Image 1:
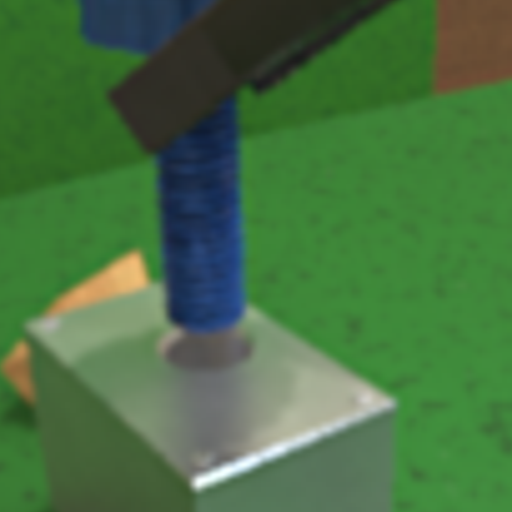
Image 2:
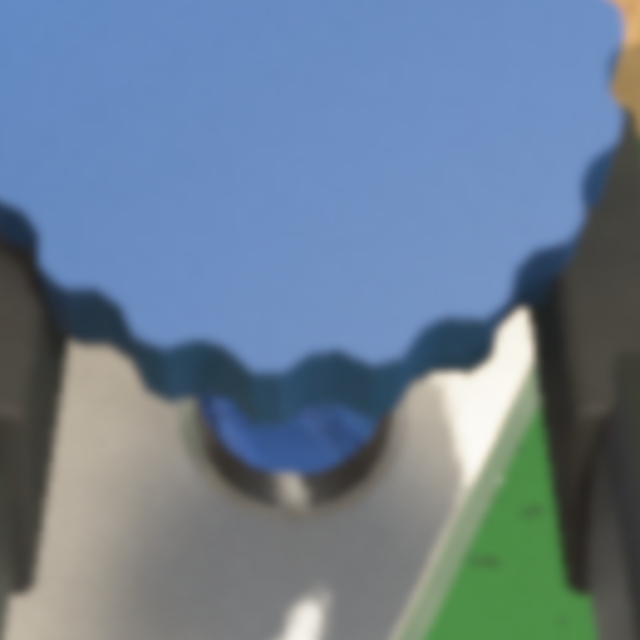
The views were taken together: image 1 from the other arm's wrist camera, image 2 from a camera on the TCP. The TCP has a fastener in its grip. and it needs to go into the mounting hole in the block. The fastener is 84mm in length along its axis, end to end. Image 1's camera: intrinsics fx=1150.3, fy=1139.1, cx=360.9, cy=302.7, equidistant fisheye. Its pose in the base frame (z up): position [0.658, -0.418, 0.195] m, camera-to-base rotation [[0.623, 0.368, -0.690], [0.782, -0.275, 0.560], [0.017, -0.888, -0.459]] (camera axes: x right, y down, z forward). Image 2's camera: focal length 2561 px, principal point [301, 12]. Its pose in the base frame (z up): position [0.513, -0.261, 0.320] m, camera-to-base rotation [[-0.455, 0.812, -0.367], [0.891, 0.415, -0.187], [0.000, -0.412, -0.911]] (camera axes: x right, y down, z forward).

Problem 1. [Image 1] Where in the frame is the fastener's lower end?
[205, 314]
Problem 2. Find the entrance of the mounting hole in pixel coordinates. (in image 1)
[207, 345]
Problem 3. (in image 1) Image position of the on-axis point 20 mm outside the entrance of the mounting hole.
[203, 272]
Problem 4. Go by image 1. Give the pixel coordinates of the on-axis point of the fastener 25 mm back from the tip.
[200, 219]
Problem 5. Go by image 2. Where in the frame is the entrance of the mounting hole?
[294, 406]
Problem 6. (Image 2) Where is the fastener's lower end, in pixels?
[293, 382]
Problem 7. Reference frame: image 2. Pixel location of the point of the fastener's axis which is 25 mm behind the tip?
[293, 305]
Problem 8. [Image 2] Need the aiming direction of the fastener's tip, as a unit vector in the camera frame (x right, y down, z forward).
[0.00, 0.42, 0.91]
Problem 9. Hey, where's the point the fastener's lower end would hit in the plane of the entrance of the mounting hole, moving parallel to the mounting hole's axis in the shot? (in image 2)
[293, 405]
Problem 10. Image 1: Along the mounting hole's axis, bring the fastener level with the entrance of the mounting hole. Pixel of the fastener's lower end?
[206, 345]
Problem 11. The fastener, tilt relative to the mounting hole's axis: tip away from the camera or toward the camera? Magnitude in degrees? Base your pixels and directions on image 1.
0°
